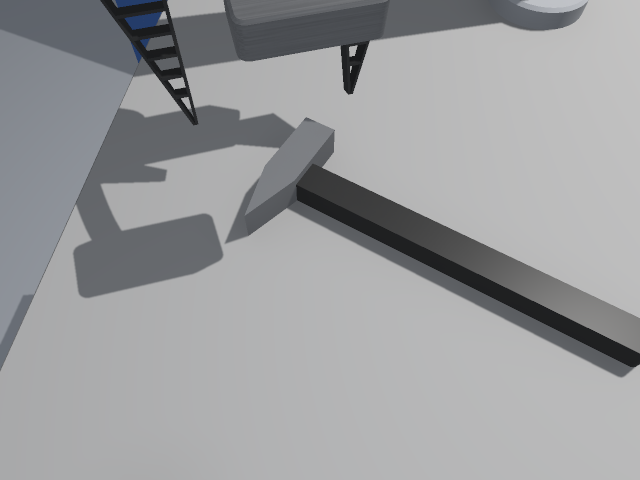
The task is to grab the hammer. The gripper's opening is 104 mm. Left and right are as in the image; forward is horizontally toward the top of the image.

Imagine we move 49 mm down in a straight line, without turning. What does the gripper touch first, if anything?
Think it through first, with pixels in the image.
Path of the gripper's tip: (273, 106) to (278, 154)
Height above the table: 45 mm to -4 mm
After 43 mm, a finger hits the table at (208, 159).
Answer: The table
